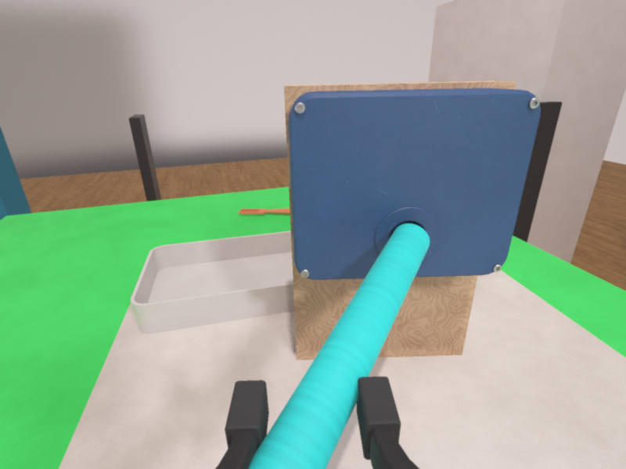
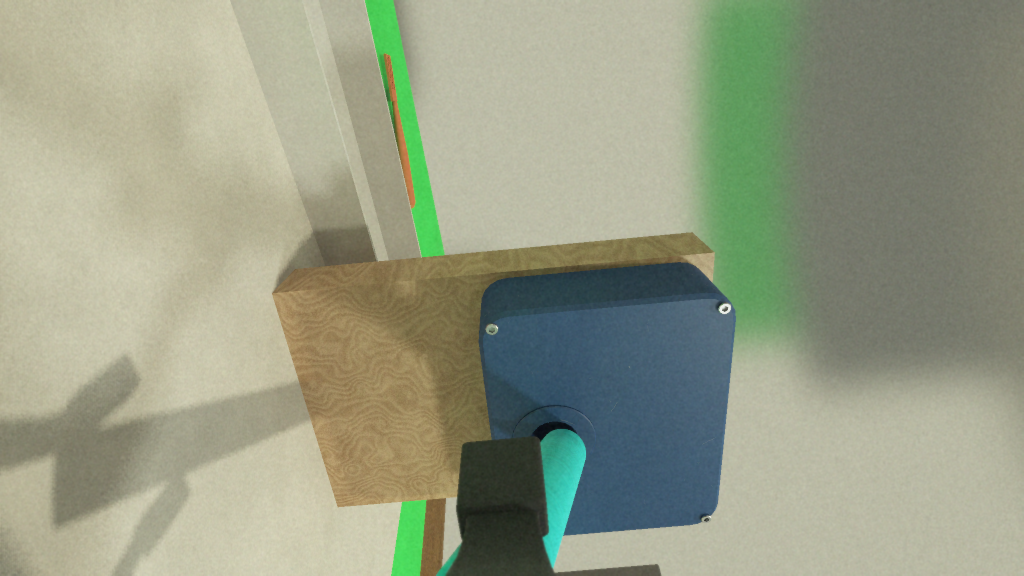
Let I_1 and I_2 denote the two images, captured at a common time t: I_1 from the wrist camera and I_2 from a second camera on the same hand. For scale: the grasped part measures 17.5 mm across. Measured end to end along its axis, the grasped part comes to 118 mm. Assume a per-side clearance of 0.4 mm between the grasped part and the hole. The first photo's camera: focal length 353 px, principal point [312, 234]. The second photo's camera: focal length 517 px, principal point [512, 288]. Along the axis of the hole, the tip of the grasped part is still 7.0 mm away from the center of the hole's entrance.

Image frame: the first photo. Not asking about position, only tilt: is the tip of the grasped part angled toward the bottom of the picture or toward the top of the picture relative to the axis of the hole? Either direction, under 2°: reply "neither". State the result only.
up
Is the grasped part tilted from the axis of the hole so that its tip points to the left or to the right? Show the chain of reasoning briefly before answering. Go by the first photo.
Tip at [411, 239]
50 mm back along its center line: [373, 309]
If it were straight, that would be at [450, 299]
The difference has a component of 68.5 px to the left
At about 2.73 px/mm, that's 68.5 / 2.73 = 25.1 mm
Its rear end leans asin(25.1 / 50) = 30° that way, so its tip points to the right
Answer: right
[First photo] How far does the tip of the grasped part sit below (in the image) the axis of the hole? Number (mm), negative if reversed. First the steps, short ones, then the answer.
Tip at [411, 239], hole at [407, 238]
Gap along the axis ≈ 7.0 mm
Pushed straight in, it lands at [407, 233]
Its miss has a component of 4.8 px toward the top of the picture
Scale that way ≈ 1.84 px/mm
Offset = 4.8 / 1.84 = 2.6 mm
Answer: -2.6
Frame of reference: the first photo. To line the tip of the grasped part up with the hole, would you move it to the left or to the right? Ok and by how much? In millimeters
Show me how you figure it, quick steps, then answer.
Tip at [411, 239], hole at [407, 238]
Gap along the axis ≈ 7.0 mm
Pushed straight in, it lands at [407, 233]
Its miss has a component of 0.8 px to the left
Scale that way ≈ 2.0 px/mm
Offset = 0.8 / 2.0 = 0.4 mm
Answer: right, 0.4 mm
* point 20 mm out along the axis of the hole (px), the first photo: [419, 256]
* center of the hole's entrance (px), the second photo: [554, 441]
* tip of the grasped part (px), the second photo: [562, 452]
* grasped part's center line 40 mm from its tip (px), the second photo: [548, 480]
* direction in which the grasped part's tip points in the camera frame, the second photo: [0.20, 0.10, 0.97]
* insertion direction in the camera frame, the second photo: [-0.02, -0.41, 0.91]
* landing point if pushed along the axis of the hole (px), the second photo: [560, 440]
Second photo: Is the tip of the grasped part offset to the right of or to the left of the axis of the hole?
right
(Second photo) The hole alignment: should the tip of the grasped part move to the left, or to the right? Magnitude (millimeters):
left, 2.6 mm
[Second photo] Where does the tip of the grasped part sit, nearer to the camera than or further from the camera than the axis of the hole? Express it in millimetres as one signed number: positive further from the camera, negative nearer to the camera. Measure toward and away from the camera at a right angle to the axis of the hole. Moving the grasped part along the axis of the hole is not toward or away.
-0.2
